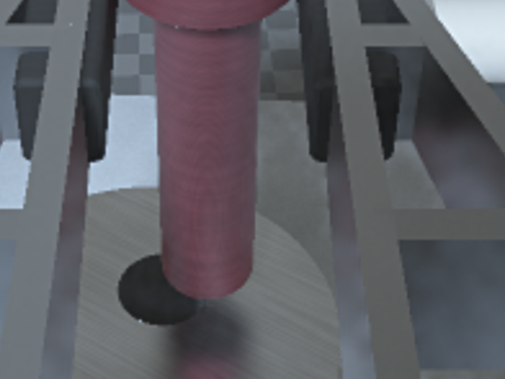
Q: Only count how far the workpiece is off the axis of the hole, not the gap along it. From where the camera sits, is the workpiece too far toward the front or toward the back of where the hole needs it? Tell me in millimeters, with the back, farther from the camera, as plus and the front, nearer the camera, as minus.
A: -1.3 mm
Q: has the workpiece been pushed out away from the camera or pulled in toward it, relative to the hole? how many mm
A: pulled in toward the camera, 1.3 mm
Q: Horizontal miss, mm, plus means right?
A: 6.5 mm
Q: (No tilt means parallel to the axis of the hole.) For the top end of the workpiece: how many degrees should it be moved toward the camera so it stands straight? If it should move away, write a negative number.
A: -5°
